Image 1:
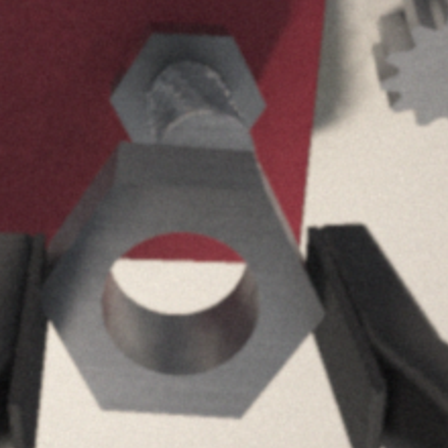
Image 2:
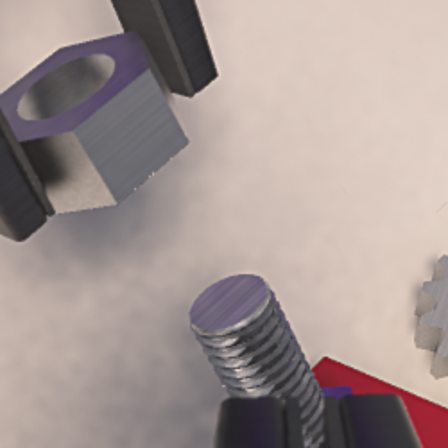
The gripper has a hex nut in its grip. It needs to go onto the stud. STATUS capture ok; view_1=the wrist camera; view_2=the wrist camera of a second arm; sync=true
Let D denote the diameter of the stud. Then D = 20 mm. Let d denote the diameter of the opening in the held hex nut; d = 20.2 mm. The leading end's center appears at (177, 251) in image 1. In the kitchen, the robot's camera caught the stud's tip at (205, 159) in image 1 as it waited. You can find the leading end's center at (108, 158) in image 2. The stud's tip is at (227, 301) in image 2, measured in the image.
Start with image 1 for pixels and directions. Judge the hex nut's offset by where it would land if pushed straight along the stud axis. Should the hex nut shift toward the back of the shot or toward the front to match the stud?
Toward the back
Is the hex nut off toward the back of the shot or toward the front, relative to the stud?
Toward the front
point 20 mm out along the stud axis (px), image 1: (216, 195)
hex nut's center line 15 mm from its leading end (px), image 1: (180, 298)
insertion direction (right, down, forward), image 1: [-0.04, -0.29, 0.96]
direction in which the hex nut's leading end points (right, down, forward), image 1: [0.00, -0.30, 0.95]
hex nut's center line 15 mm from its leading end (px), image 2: (71, 95)
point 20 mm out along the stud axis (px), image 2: (190, 230)
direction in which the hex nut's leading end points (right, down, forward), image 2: [0.38, 0.71, 0.59]
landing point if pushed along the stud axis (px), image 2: (200, 325)
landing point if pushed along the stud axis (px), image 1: (162, 157)
